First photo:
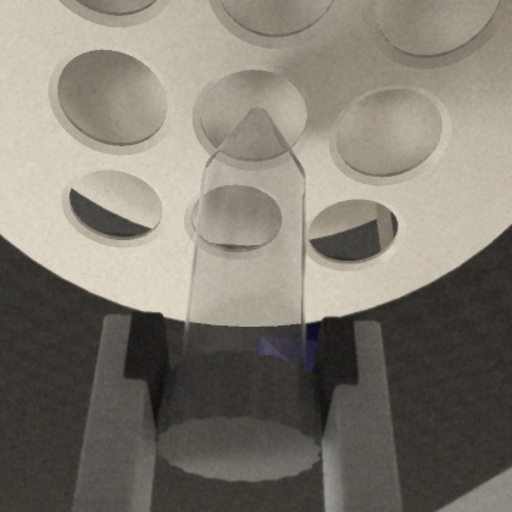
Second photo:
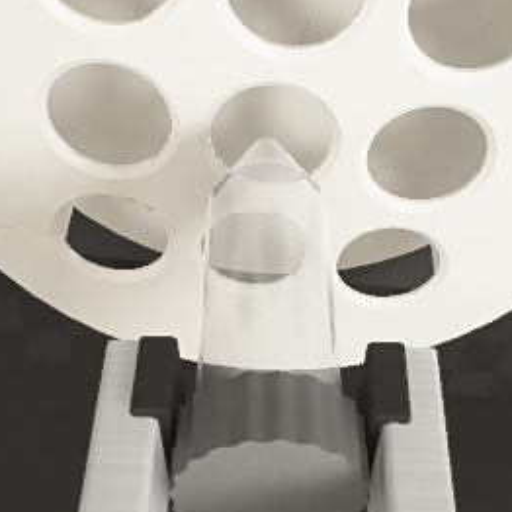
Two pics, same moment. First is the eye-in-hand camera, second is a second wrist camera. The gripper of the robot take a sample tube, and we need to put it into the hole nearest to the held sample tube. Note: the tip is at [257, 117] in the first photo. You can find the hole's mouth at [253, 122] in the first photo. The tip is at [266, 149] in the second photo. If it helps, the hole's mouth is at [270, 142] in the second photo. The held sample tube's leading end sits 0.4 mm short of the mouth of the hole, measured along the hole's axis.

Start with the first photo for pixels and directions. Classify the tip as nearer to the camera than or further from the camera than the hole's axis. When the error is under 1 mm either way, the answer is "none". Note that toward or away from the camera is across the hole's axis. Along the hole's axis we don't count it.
Nearer

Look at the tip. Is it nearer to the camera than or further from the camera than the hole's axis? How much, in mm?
Nearer, 1.6 mm
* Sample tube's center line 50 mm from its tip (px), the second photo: [267, 306]
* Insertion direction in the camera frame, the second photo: [0.02, -0.83, 0.56]

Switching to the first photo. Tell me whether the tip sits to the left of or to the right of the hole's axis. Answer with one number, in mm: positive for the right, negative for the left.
1.1

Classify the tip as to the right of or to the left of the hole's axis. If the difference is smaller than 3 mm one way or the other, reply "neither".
neither

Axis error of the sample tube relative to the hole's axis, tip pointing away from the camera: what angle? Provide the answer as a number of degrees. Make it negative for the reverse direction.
-4

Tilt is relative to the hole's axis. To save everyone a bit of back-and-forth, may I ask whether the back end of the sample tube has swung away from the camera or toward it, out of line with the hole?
Away
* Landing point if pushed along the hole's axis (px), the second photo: [266, 148]
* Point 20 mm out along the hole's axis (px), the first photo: [252, 173]
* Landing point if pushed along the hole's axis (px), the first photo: [257, 116]

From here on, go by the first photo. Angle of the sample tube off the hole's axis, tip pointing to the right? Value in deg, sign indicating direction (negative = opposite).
2

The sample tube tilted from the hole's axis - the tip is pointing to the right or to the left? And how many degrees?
Right, 2 degrees
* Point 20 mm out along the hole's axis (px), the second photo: [268, 204]
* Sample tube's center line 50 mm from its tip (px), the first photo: [248, 273]
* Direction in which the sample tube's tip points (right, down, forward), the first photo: [0.05, -0.87, 0.50]
